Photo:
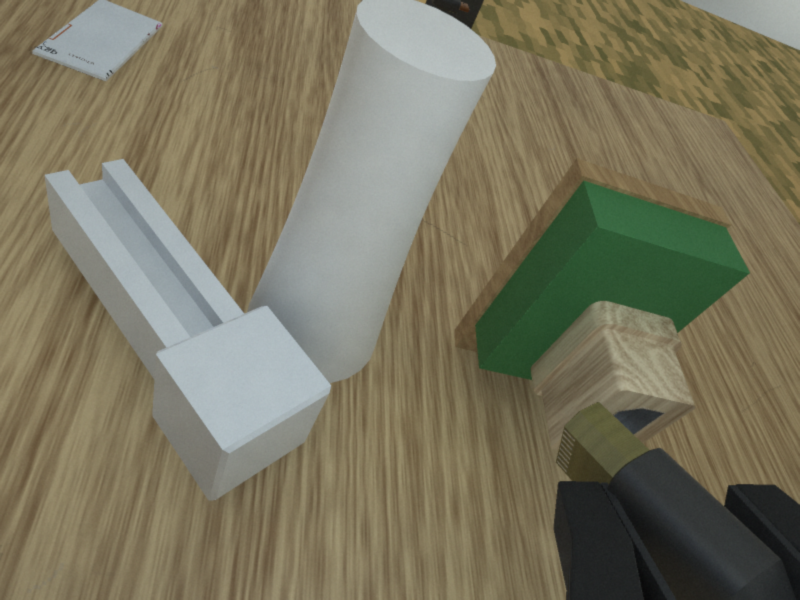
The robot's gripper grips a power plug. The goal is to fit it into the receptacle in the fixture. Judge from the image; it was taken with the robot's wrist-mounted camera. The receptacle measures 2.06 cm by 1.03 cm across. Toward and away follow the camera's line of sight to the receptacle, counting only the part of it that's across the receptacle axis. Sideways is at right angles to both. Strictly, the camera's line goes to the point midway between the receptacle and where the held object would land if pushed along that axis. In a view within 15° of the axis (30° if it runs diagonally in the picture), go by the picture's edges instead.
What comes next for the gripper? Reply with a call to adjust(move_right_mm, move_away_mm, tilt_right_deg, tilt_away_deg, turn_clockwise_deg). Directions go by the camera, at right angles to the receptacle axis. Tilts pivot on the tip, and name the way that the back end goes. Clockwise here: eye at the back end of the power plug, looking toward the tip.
adjust(10.4, 7.5, -31, -1, 19)
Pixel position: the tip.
(574, 436)
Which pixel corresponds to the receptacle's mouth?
(619, 428)
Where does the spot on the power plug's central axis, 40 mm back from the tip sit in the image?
(718, 587)
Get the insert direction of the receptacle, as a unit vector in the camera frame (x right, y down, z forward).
[0.01, -0.76, 0.65]
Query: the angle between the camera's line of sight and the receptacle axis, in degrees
64 degrees
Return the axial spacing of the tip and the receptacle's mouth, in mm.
3.9 mm
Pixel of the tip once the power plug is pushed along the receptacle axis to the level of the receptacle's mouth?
(571, 421)
